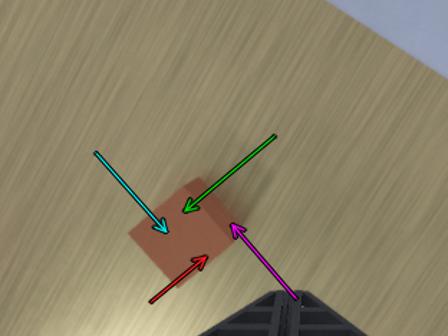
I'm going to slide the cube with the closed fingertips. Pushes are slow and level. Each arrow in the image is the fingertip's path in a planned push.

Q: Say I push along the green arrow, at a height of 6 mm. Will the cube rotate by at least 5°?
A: Yes.
